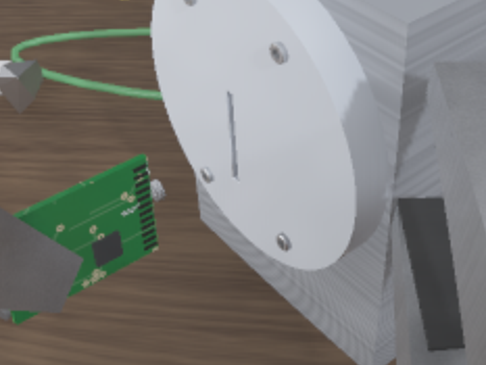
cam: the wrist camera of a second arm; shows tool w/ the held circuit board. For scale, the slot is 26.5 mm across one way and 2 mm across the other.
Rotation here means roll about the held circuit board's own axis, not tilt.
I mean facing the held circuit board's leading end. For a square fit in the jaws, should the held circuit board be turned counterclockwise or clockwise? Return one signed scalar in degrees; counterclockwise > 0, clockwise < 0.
-3.5

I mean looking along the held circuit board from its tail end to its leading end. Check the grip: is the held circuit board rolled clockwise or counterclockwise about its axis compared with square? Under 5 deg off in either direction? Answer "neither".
neither

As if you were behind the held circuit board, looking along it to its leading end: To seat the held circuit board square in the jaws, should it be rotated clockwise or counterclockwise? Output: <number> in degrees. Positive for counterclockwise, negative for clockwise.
3.5

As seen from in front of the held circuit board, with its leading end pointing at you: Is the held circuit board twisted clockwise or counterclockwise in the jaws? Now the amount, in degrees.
Counterclockwise, 3.5 deg
